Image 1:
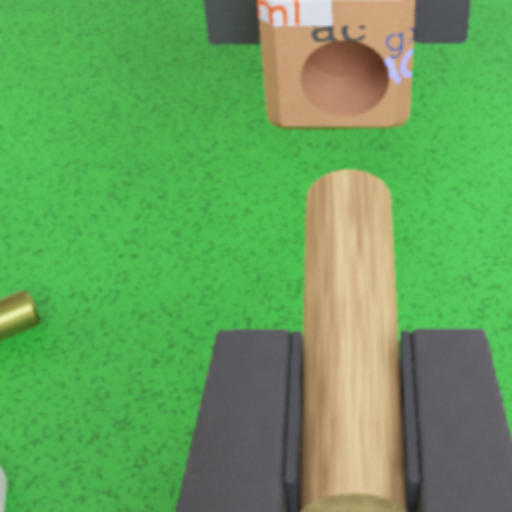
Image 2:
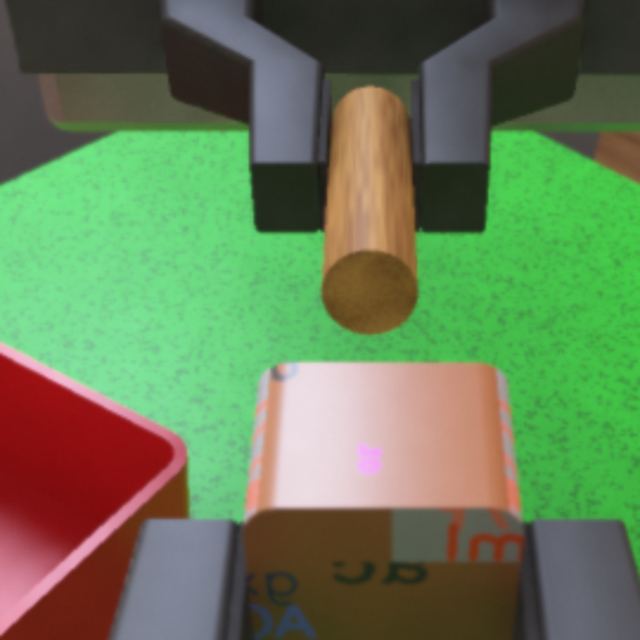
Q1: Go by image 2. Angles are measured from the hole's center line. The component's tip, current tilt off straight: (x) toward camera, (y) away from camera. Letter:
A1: x
